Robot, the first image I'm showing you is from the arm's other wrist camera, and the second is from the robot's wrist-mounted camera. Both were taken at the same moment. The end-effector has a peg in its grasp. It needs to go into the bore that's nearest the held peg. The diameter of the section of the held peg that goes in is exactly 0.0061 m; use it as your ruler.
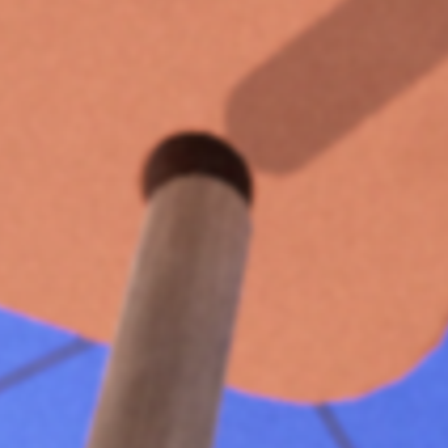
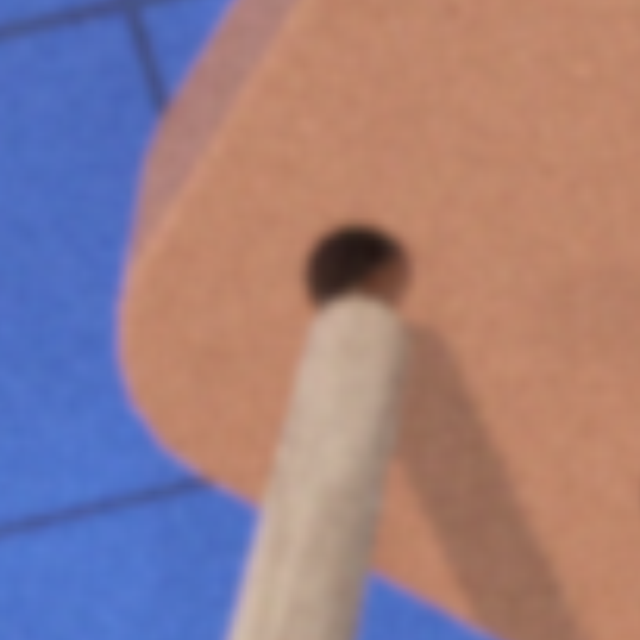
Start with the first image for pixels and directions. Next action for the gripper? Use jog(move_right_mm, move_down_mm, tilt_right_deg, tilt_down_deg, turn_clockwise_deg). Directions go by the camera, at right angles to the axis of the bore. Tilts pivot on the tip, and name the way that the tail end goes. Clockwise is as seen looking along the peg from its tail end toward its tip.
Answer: jog(-1.6, 0.3, -7, -5, 0)

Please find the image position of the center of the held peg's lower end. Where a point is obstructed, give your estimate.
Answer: x=199, y=222

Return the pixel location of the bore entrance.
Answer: x=197, y=186

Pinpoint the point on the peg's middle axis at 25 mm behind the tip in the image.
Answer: x=151, y=442

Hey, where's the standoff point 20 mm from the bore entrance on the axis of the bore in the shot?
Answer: x=113, y=313

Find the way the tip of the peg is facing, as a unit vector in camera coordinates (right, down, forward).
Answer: [0.00, -0.56, 0.83]

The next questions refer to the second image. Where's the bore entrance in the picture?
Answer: x=359, y=278

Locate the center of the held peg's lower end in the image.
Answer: x=360, y=341

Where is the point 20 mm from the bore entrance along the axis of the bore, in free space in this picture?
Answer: x=367, y=397

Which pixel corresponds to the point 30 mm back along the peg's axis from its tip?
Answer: x=302, y=599

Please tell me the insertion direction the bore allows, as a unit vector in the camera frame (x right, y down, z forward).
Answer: [-0.12, -0.48, 0.87]

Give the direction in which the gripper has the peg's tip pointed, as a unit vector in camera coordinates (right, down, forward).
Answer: [0.00, -0.56, 0.83]

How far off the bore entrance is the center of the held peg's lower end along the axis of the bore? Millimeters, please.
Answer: 6.7 mm

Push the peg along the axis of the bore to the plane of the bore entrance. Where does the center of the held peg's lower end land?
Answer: x=358, y=303

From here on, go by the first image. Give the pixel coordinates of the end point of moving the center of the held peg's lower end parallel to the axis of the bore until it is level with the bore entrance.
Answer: x=224, y=182
